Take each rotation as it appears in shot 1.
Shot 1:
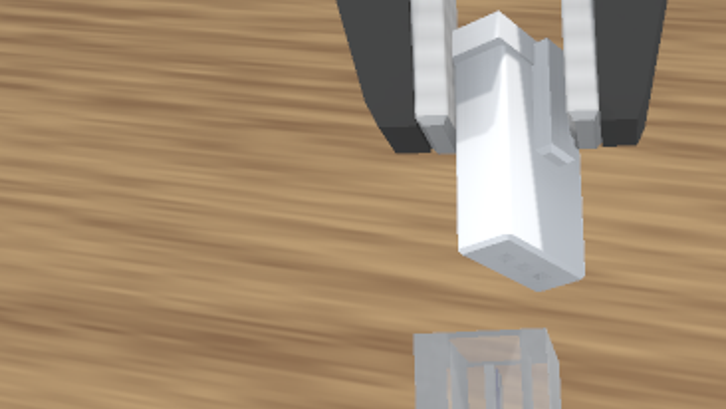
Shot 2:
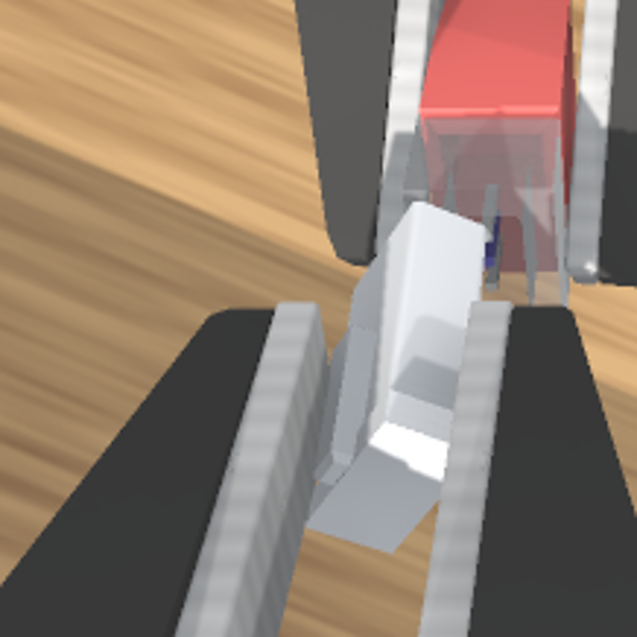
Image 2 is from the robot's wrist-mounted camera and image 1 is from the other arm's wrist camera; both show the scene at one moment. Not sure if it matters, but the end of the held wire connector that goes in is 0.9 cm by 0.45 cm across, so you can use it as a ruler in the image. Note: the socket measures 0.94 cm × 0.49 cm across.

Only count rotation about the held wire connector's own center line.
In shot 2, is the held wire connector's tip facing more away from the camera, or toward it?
Away

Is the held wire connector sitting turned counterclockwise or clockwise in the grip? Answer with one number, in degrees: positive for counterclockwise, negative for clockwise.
32

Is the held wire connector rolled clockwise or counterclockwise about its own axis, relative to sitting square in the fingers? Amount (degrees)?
32° counterclockwise
